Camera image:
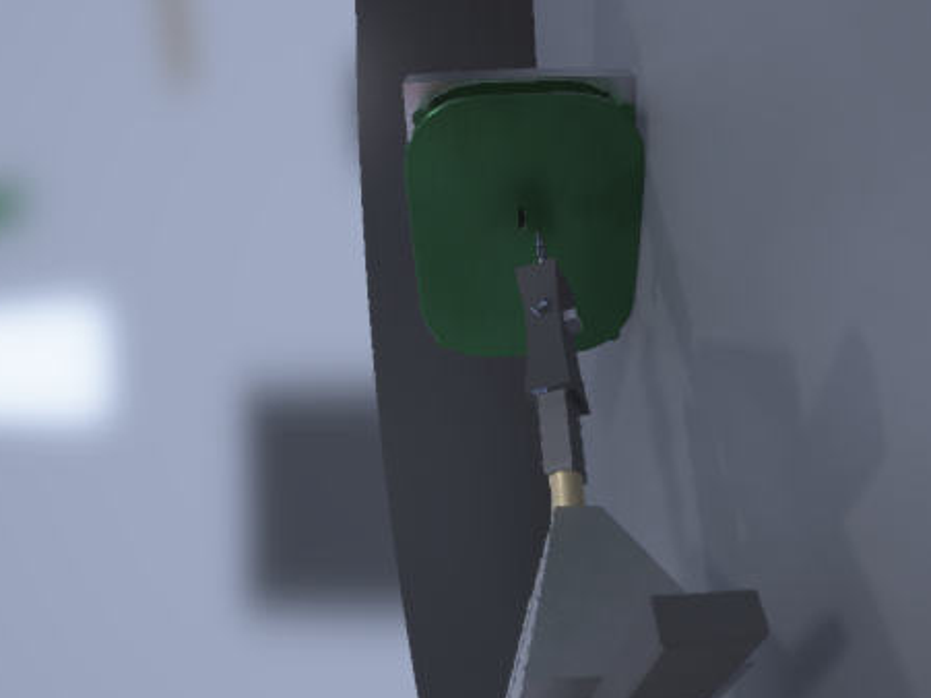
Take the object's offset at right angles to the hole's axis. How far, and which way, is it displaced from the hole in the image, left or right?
4.3 mm right
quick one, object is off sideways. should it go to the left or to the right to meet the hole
to the left
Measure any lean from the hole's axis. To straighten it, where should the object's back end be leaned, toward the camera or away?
It should be leaned toward the camera.
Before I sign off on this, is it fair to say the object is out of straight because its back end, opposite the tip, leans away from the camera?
Yes
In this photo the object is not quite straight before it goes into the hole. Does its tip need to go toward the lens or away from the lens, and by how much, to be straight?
Away from the lens, 18°
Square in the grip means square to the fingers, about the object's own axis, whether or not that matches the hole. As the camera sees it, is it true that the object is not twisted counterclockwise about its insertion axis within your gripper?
No
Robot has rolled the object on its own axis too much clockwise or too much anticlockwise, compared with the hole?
anticlockwise
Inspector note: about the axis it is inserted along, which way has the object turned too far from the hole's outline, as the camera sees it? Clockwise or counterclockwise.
counterclockwise
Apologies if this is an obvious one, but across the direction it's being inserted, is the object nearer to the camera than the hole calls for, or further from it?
further
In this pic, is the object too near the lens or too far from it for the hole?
Too far
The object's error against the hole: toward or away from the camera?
Away
